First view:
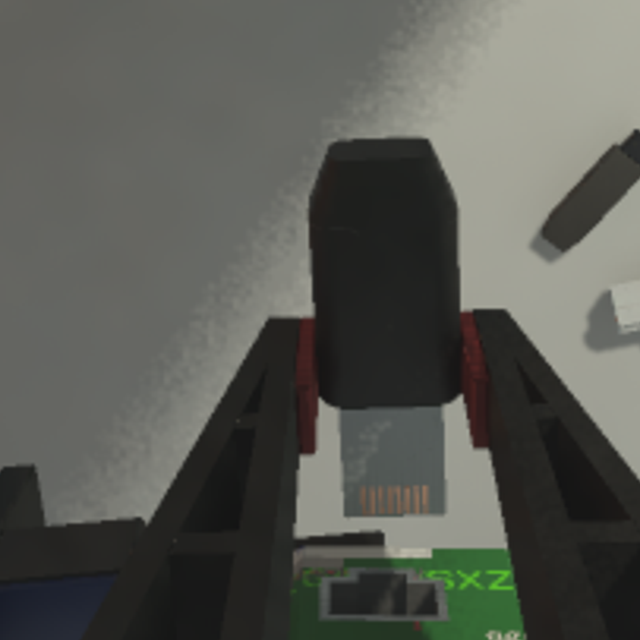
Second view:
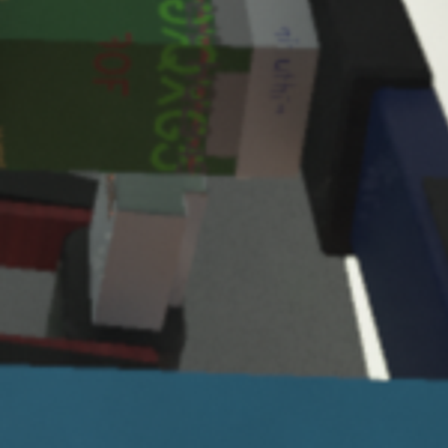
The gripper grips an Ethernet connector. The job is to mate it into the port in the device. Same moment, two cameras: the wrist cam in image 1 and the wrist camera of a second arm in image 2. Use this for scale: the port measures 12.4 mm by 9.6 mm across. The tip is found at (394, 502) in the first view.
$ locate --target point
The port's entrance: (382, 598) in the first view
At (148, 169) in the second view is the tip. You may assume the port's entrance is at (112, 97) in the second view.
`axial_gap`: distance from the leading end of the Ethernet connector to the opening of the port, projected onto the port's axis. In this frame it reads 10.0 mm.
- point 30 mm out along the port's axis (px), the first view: (383, 349)
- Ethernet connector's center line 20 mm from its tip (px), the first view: (387, 344)
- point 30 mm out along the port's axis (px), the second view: (94, 323)
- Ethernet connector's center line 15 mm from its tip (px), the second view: (123, 283)
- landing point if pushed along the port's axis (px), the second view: (156, 88)
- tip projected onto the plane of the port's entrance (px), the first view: (393, 581)
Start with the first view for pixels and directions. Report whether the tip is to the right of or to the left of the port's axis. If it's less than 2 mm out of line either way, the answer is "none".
none
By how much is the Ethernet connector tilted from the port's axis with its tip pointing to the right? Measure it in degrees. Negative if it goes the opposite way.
2
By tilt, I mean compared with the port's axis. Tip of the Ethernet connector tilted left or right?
Right
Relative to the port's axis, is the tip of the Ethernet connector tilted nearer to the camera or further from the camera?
further
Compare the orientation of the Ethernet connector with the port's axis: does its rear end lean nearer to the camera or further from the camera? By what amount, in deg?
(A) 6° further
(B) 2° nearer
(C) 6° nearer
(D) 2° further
C
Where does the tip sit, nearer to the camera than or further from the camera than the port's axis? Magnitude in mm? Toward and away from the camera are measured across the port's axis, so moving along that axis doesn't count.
4.1 mm further
